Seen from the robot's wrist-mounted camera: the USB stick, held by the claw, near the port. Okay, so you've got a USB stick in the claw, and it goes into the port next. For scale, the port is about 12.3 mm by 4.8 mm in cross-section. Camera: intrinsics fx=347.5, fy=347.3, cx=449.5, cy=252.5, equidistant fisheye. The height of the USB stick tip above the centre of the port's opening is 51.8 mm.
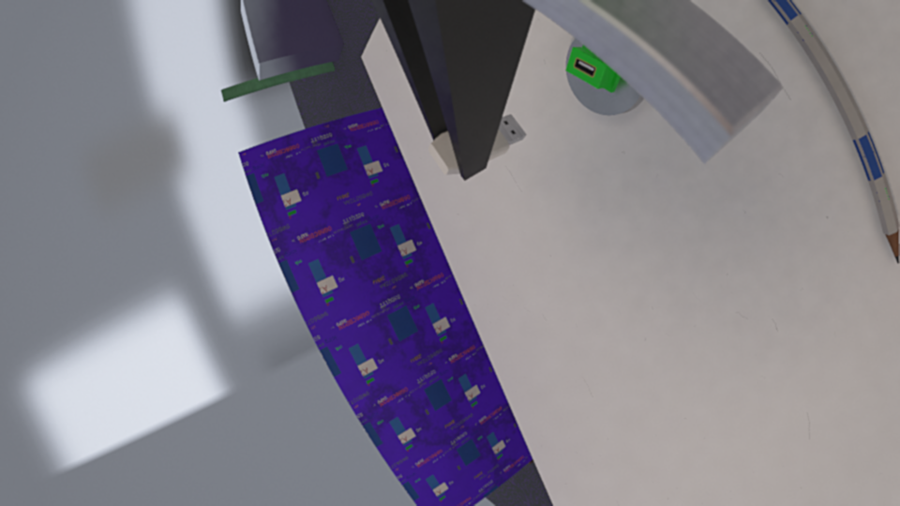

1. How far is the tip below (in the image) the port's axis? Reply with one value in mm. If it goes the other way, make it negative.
24

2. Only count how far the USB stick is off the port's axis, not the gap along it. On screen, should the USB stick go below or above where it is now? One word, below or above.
above

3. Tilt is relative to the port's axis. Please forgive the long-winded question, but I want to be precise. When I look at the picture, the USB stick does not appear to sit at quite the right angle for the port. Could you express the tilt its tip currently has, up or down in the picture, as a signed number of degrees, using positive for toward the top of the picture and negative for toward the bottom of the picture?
+6°

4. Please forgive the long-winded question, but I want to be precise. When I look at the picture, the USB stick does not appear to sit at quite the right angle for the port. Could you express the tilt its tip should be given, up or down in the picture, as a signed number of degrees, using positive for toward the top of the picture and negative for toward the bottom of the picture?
-6°

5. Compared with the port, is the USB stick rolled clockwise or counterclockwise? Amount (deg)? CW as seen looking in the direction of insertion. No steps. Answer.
23° clockwise

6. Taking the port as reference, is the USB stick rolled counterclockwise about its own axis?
no

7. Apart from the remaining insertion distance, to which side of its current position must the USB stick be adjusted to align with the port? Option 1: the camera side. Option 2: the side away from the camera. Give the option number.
1

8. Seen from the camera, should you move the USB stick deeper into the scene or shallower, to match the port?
Shallower

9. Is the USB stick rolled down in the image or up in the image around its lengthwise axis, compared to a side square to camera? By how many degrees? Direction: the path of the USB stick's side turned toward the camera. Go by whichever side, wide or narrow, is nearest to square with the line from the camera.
22° up

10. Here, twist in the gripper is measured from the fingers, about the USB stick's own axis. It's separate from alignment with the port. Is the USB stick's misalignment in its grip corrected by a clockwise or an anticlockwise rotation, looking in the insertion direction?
Anticlockwise

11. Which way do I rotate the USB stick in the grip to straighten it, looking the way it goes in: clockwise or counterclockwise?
counterclockwise

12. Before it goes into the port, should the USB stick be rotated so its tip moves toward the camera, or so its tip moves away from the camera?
It should be rotated so its tip moves away from the camera.
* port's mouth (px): (584, 67)
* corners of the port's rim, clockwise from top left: (576, 58), (595, 68), (592, 76), (574, 66)
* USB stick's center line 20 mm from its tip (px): (482, 140)
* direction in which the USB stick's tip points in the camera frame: [0.81, -0.47, 0.34]
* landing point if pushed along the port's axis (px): (581, 112)
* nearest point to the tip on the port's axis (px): (517, 71)
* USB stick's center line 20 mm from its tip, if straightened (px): (483, 135)
